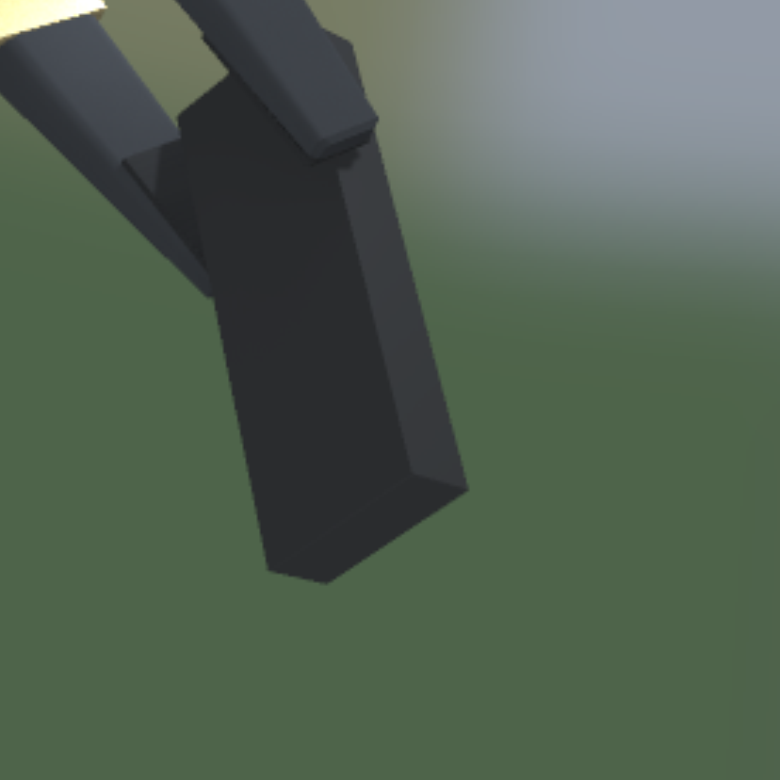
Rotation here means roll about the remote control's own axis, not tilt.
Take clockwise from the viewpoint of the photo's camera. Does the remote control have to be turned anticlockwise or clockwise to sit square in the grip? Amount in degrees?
Anticlockwise, 18°
